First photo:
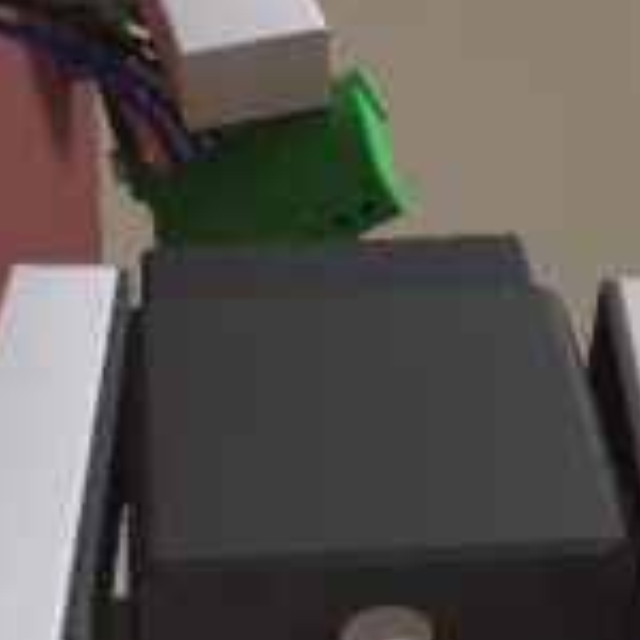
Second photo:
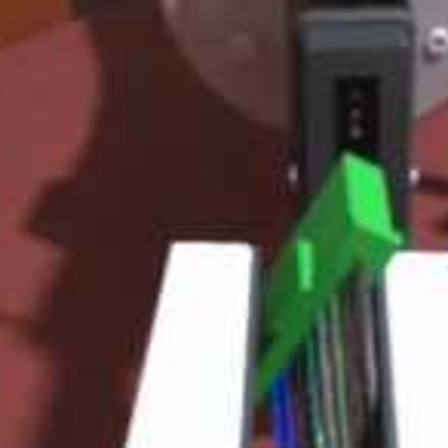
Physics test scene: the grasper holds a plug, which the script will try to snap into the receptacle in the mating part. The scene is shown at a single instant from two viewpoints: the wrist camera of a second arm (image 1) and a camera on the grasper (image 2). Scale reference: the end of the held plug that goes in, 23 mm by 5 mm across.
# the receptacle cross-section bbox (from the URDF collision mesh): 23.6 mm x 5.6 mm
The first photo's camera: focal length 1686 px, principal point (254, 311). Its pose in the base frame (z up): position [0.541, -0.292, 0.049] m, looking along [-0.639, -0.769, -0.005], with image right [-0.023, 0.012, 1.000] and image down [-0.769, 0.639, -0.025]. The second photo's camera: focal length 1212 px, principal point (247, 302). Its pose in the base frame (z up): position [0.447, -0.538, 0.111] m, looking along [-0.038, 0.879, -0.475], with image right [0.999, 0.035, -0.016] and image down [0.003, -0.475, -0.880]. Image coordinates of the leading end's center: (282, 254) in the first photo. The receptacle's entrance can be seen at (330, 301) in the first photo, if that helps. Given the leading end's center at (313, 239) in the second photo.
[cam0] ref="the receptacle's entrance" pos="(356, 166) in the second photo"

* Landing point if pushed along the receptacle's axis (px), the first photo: (295, 354)
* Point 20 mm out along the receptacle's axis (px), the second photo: (364, 245)
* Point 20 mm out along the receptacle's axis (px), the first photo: (306, 161)
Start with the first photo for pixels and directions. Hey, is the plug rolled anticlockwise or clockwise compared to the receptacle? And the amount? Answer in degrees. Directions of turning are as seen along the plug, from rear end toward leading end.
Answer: Clockwise, 30°
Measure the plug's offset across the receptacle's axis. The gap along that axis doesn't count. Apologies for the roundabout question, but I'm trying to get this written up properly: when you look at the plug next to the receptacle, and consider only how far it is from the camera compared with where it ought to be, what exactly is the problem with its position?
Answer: It's too far from the camera
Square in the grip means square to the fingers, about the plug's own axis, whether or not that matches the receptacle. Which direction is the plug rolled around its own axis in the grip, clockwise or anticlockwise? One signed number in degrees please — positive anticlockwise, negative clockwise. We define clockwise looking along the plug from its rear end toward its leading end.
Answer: -26
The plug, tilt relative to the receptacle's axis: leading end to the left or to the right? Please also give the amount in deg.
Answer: Right, 2°
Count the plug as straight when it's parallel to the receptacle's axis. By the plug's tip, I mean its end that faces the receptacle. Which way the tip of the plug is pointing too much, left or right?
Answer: It points too much to the right.
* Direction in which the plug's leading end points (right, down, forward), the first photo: [0.11, 0.64, -0.76]
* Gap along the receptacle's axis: 13.6 mm
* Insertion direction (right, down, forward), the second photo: [0.03, -0.53, 0.85]
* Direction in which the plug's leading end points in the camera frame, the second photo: [0.02, -0.56, 0.83]
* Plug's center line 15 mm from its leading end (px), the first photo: (262, 157)
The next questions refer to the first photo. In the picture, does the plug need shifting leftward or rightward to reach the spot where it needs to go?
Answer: It needs shifting rightward.
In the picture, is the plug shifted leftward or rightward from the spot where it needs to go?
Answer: It's shifted leftward.
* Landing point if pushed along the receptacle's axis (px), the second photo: (312, 187)
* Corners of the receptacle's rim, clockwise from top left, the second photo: (333, 75), (380, 74), (378, 249), (334, 250)
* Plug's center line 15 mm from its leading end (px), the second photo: (317, 313)
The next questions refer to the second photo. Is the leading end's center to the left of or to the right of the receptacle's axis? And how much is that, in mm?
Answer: Left, 5.7 mm
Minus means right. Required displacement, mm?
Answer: -5.7 mm
